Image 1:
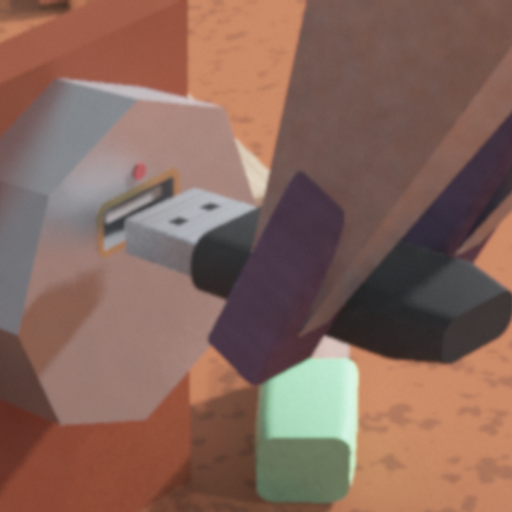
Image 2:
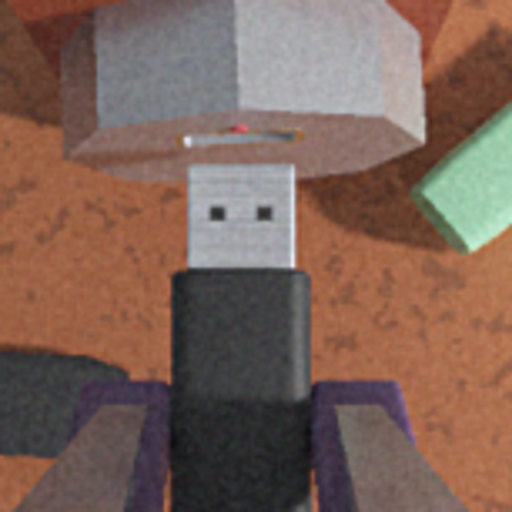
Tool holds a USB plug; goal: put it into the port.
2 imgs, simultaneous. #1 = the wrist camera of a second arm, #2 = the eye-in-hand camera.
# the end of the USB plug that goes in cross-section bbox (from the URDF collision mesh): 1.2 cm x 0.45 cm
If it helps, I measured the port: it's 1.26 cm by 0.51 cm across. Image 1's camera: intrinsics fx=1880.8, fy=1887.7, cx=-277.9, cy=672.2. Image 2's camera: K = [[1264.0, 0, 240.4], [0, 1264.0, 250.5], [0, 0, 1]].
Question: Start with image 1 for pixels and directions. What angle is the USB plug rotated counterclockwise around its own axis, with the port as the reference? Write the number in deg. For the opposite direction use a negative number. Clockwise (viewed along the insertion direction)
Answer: -1
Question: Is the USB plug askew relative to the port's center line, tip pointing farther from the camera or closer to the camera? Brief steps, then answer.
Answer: If it were straight, the USB plug would be seen about 52° from end-on
It's seen about 50° from end-on
Its back end leans 52 - 50 = 2° closer to the camera, so its tip points farther from the camera
Final answer: Farther
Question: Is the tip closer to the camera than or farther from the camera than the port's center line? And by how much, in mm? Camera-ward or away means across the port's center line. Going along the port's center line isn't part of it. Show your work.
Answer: Image 1: tip at (159, 220), port at (139, 212)
Image 2: tip at (240, 167), port at (239, 138)
Let g be the gap along the axis, d the offset away from image 1's camera, and s the offset downward in image 1
s ≈ 0.2 mm
In image 1 it looks 2.6 mm out along the axis: 0.78 g + 0.62 d = 2.6
In image 2 it looks 0.0 mm across the axis (right is positive): 0.86 d - 0.51 s = 0.0
Solving: g = 3.2 mm, d = 0.1 mm
Final answer: Farther, 0.1 mm
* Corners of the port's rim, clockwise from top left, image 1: (102, 211), (173, 174), (174, 213), (103, 250)
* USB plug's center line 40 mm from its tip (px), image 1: (433, 312)
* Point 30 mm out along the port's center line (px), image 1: (341, 274)
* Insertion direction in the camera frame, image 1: [-0.60, -0.40, 0.69]
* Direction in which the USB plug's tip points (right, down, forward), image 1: [-0.57, -0.42, 0.71]
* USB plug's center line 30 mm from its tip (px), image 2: (240, 433)
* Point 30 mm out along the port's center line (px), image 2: (250, 403)
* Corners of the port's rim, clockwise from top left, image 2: (182, 136), (295, 131), (294, 140), (185, 145)
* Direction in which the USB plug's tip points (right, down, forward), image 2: [0.00, -0.99, 0.13]
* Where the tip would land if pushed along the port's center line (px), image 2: (239, 138)
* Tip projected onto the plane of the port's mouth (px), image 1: (139, 214)
